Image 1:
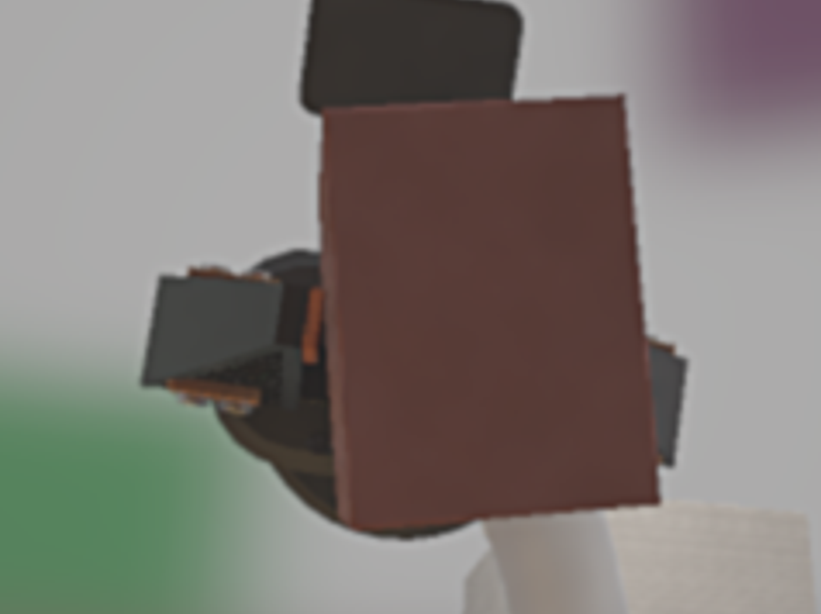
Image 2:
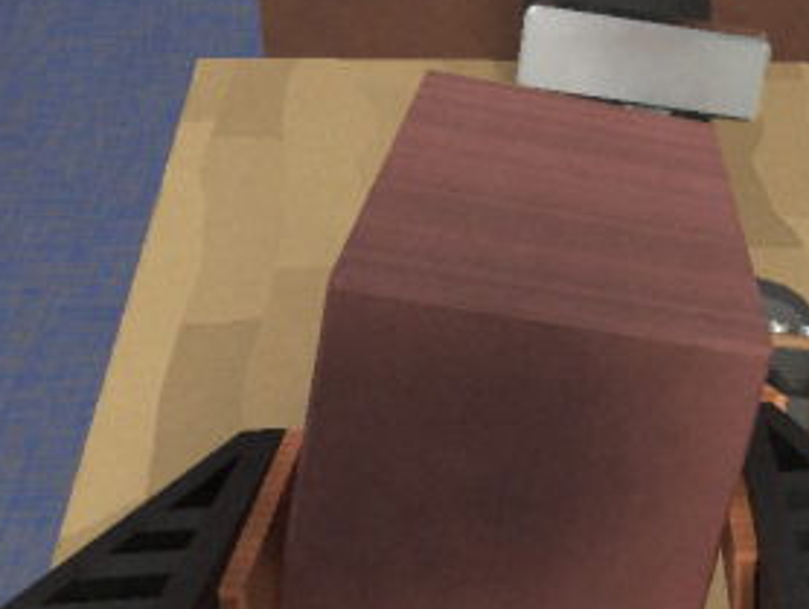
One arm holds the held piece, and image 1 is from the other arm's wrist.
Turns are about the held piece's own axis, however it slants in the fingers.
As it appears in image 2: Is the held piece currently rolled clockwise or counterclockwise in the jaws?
Clockwise
